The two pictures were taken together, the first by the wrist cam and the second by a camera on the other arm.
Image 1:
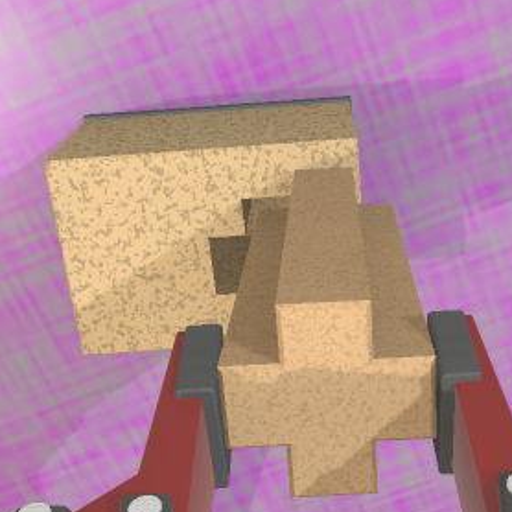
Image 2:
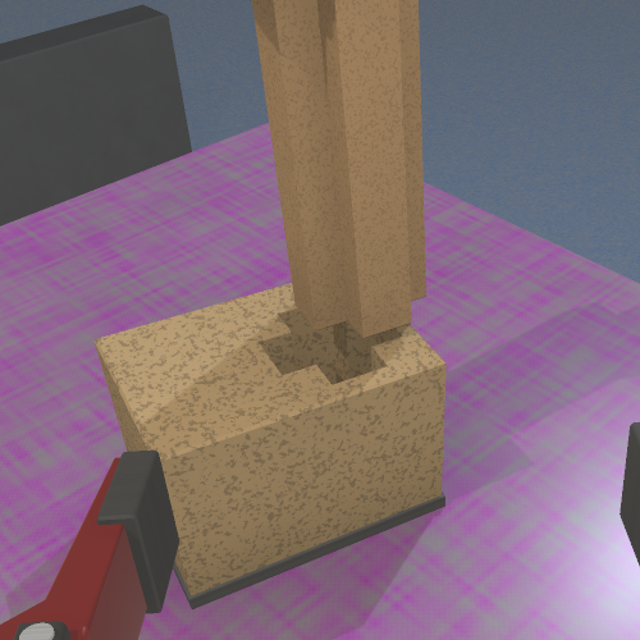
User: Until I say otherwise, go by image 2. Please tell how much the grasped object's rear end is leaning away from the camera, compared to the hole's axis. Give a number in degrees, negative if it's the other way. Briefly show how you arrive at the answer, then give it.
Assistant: If it were straight, the grasped object would be seen about 56° from end-on
It's seen about 58° from end-on
Its rear end leans 58 - 56 = 2° farther from the camera, so its tip points closer to the camera
Final answer: 2
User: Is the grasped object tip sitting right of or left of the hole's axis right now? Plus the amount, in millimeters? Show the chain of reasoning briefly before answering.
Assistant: Tip at [361, 302], hole at [331, 339]
Gap along the axis ≈ 3.0 mm
Pushed straight in, it lands at [361, 310]
Its miss has a component of 32.0 px right
Scale that way ≈ 3.31 px/mm
Offset = 32.0 / 3.31 = 9.7 mm
Final answer: 9.7 mm right
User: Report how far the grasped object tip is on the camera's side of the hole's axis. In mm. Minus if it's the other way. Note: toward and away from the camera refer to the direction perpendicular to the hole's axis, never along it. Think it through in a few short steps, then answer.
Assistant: Image 2: tip at [361, 302], hole at [331, 339]
Image 1: tip at [326, 232], hole at [279, 261]
Let g be the gap along the axis, d the offset away from image 2's camera, and s the offset to the right in image 2
s ≈ 9.6 mm
In image 2 it looks 10.5 mm out along the axis: 0.8 g + 0.59 d - 0.01 s = 10.5
In image 1 it looks -9.2 mm out along the axis: 0.34 g - 0.91 d + 0.24 s = -9.2
Solving: g = 3.1 mm, d = 13.8 mm
Final answer: -13.8
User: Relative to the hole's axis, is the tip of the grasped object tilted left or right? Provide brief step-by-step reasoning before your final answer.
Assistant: Tip at [361, 302]
50 mm back along its center line: [347, 143]
If it were straight, that would be at [354, 146]
The difference has a component of 6.3 px left
At about 3.74 px/mm, that's 6.3 / 3.74 = 1.7 mm
Its rear end leans asin(1.7 / 50) = 2° that way, so its tip points right
Final answer: right
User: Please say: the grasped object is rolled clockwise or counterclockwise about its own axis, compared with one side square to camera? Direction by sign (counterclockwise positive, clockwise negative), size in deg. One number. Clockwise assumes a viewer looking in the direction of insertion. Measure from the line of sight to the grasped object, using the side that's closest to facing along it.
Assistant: 23
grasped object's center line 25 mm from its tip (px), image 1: [327, 258]
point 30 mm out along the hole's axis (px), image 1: [276, 300]
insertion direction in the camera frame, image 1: [-0.05, -0.42, 0.91]
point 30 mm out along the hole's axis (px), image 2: [324, 250]
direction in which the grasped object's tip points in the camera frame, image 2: [0.03, 0.74, 0.68]
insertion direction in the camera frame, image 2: [-0.01, 0.72, 0.70]
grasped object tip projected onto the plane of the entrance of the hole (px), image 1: [326, 229]
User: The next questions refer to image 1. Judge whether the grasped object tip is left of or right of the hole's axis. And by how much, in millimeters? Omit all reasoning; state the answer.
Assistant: 13.6 mm right
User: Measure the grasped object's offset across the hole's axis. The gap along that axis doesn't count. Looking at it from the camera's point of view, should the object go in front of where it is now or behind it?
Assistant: behind
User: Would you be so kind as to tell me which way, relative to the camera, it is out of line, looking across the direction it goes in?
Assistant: Toward the camera
